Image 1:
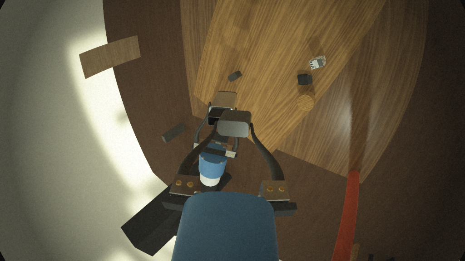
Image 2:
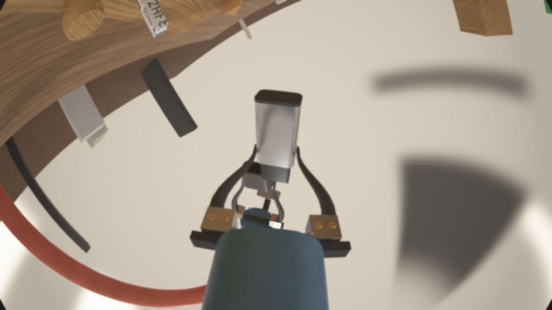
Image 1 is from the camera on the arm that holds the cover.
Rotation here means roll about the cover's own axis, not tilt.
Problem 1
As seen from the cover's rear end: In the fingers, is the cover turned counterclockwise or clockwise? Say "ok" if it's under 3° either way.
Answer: Counterclockwise
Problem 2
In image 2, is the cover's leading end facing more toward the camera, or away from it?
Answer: Toward
